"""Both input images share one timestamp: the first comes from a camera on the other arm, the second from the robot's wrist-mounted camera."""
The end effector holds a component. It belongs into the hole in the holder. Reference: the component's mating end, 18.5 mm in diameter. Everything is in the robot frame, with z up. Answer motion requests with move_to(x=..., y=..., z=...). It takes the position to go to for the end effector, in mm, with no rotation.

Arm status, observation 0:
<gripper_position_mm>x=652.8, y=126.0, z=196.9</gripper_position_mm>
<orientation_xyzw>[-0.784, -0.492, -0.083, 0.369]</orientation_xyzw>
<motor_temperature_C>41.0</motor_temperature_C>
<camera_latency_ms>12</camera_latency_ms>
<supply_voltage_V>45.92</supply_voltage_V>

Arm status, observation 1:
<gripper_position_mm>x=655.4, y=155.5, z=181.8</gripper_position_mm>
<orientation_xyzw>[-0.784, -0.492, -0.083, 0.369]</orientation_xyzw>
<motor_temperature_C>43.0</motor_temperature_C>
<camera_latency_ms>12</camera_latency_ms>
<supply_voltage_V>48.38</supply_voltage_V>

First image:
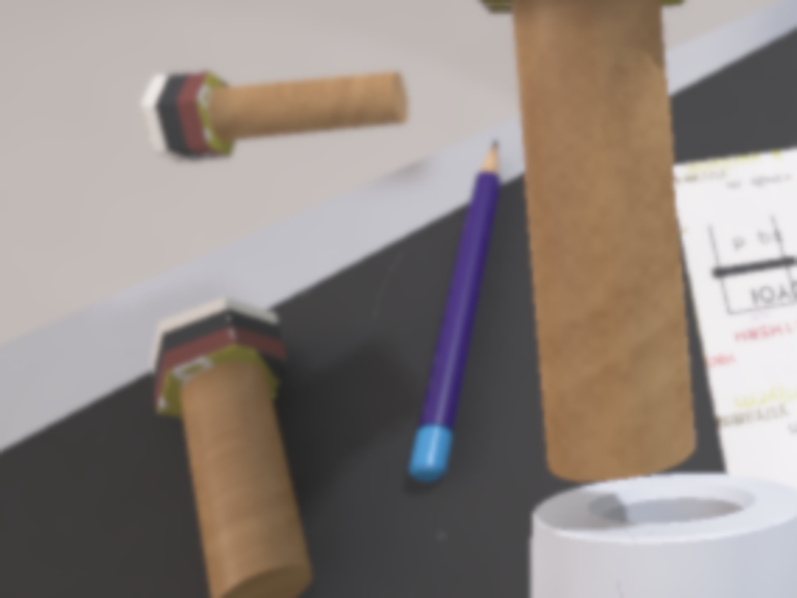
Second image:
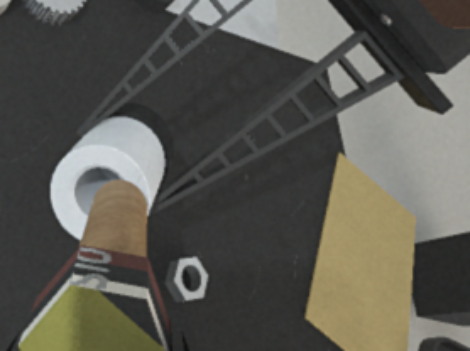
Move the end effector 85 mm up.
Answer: move_to(x=655.4, y=155.5, z=266.8)

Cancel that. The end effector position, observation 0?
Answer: x=652.8, y=126.0, z=196.9
